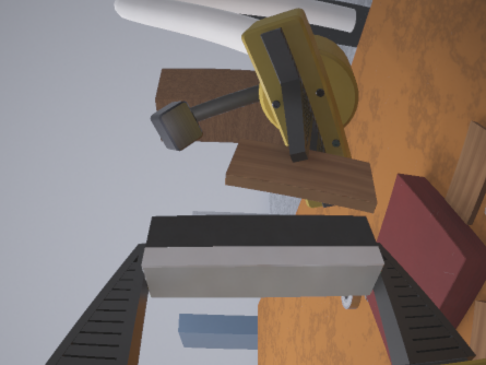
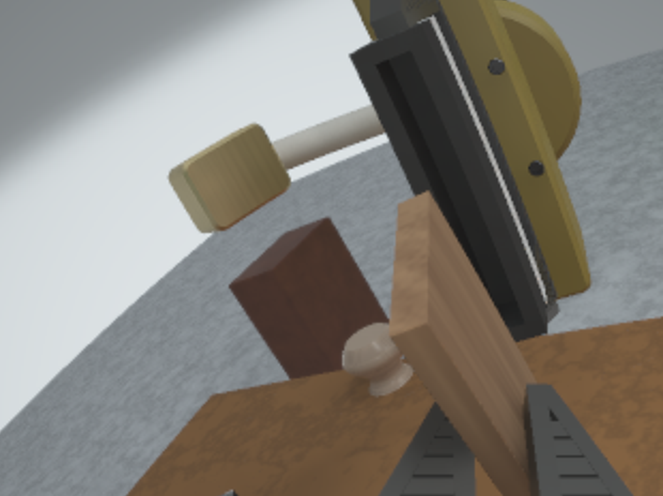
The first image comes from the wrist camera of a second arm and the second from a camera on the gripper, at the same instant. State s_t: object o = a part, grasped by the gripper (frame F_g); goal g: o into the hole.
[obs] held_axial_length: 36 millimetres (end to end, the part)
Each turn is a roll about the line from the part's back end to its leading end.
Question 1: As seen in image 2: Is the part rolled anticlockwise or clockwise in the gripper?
anticlockwise
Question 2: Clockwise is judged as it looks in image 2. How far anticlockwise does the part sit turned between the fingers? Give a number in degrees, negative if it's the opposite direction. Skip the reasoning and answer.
27
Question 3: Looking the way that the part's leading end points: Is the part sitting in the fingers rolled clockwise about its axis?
no
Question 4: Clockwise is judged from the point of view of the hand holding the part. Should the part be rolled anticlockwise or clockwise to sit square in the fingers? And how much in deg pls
clockwise, 27°
